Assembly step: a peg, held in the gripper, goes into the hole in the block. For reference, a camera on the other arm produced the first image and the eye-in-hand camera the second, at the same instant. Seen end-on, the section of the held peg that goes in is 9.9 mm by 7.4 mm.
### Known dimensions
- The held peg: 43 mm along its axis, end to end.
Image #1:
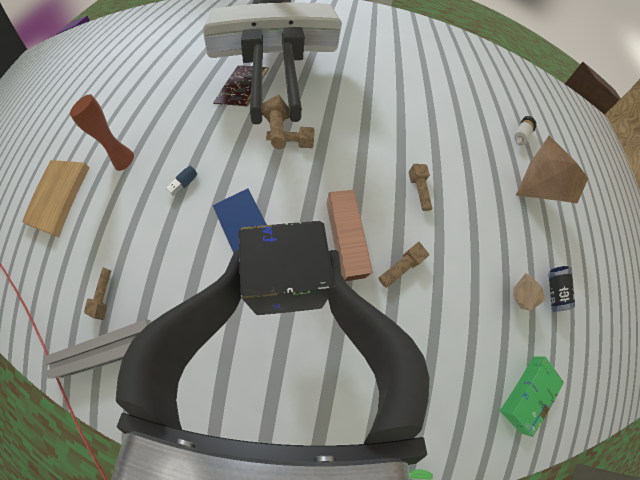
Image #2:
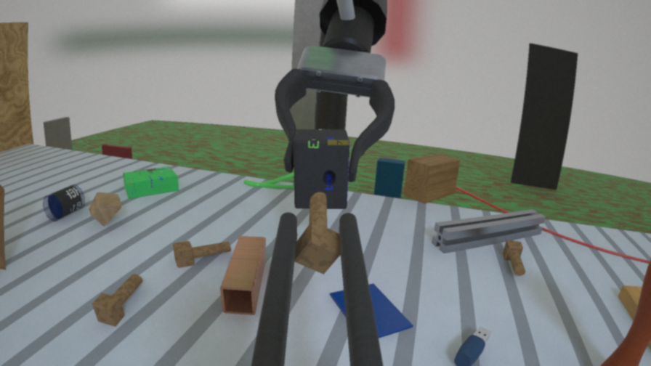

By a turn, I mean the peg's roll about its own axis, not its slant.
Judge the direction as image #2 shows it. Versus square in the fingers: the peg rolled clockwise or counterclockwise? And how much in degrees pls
clockwise, 30.6°
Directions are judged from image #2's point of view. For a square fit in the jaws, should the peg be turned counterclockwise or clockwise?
counterclockwise
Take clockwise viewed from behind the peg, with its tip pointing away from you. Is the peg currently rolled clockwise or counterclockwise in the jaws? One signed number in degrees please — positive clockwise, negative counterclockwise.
30.6
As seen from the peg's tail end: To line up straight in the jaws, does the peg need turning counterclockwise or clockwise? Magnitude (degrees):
counterclockwise, 30.6°
